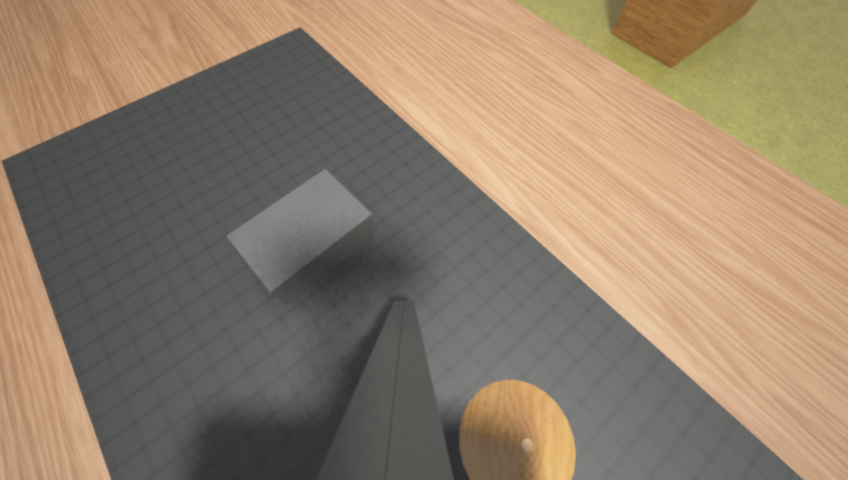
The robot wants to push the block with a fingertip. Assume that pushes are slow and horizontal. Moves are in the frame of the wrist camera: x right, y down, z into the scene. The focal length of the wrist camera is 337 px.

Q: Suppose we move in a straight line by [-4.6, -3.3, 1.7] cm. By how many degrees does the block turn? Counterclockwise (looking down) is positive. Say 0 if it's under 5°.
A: 0

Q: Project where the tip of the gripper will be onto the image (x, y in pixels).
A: [321, 244]

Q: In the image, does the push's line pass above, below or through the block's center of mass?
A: Through it
